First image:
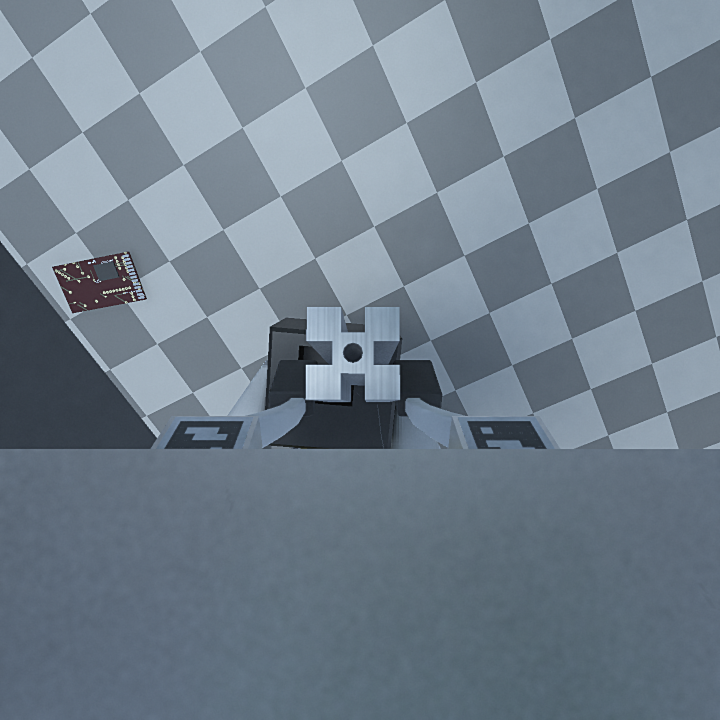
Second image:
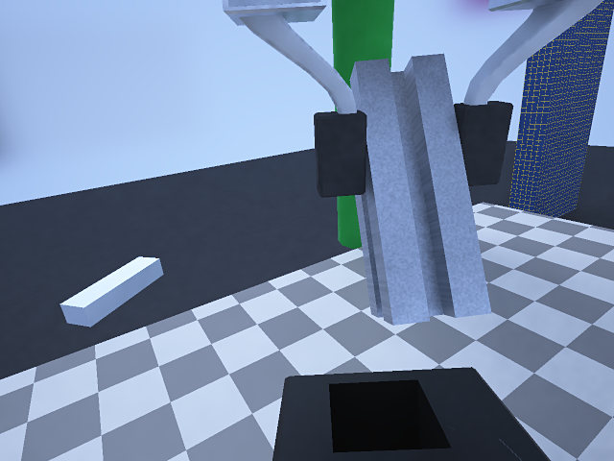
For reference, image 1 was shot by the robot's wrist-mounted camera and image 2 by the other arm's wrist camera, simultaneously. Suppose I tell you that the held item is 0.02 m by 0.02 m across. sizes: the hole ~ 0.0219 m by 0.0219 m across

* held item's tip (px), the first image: [358, 372]
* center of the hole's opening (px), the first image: [325, 376]
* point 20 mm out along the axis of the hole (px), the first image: [322, 388]
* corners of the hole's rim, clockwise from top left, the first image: [299, 345], [357, 350], [352, 406], [295, 401]
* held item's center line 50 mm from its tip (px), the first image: [353, 356]
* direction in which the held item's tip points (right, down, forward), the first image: [0.03, 0.10, 0.99]
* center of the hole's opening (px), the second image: [381, 411]
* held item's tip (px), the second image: [424, 313]
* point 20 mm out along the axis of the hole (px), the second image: [376, 323]
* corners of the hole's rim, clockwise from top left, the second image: [328, 383], [417, 379], [451, 448], [333, 452]
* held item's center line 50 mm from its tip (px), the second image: [391, 106]
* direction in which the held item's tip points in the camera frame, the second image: [0.11, 0.98, -0.14]
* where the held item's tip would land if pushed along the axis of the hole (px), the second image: [426, 390]
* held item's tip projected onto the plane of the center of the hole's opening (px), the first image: [358, 362]
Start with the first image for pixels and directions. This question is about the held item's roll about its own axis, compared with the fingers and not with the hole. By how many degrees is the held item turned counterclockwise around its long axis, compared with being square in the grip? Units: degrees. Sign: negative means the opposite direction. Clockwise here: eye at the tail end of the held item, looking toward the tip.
0
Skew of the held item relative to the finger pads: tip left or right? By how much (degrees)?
right, 2 degrees
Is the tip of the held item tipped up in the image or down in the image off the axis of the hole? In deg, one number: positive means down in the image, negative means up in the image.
16
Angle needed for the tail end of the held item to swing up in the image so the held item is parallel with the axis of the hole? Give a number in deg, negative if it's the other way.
-16
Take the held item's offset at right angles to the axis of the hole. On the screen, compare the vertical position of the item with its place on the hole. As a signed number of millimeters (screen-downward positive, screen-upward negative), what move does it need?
+5 mm
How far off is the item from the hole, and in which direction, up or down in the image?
5 mm up
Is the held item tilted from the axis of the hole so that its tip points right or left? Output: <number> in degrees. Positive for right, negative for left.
2
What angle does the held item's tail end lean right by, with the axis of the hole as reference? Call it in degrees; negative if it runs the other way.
-2
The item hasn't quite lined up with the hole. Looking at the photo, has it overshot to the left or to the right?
It has overshot to the right.
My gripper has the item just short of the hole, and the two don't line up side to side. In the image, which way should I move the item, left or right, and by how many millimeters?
Left, 12 mm
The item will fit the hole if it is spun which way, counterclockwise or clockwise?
clockwise
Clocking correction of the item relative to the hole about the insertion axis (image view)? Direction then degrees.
CW 5 deg
